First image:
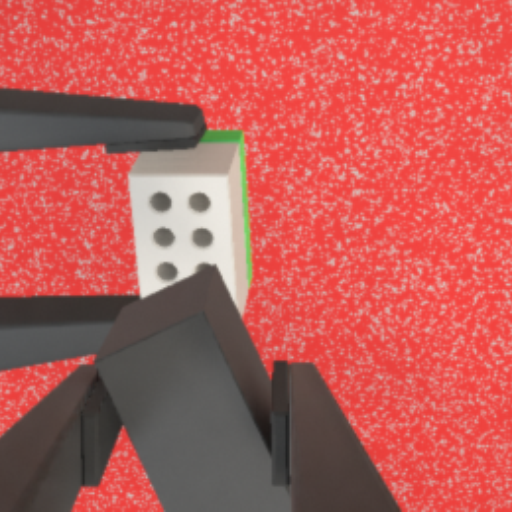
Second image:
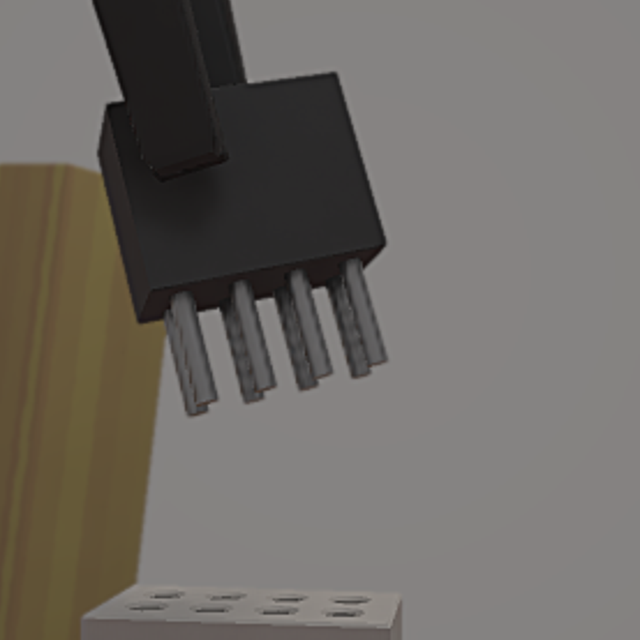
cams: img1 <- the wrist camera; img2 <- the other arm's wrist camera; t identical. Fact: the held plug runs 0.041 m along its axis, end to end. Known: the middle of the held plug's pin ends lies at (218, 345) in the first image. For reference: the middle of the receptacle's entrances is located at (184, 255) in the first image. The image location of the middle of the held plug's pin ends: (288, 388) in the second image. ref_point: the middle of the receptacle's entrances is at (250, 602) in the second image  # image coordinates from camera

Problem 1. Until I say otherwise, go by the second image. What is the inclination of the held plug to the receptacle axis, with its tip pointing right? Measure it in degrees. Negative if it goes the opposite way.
15.4
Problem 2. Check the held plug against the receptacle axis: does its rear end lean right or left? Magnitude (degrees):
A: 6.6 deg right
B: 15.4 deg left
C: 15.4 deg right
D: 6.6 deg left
B
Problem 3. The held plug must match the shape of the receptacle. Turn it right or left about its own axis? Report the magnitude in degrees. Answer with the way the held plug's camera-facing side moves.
23.5 deg left
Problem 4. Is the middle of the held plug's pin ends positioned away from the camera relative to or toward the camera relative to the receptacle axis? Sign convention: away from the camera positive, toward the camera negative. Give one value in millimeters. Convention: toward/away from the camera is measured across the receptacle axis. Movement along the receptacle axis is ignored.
10.5
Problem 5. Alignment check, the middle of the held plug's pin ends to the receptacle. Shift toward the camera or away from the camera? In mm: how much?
10.5 mm toward
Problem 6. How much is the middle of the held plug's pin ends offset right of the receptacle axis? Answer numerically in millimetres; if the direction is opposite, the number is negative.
4.4
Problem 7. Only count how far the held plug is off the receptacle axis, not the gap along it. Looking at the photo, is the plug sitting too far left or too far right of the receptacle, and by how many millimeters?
Too far right, 4.4 mm
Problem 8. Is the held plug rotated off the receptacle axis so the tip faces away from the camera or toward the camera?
Toward
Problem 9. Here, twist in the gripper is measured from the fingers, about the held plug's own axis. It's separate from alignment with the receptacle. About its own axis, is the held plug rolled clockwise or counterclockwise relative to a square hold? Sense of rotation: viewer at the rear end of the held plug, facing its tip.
Counterclockwise
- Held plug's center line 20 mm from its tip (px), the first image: (210, 386)
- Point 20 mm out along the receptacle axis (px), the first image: (164, 311)
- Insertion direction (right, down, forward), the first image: [0.11, -0.31, 0.95]
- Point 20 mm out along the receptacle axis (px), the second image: (253, 440)
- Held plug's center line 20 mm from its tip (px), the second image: (251, 251)
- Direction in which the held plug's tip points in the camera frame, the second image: [0.27, 0.94, -0.22]
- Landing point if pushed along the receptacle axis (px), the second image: (285, 587)
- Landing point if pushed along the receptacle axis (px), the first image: (238, 267)
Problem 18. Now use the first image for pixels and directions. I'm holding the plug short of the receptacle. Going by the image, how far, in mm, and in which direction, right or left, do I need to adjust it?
11.3 mm, left
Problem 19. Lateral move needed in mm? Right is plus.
-11.3 mm
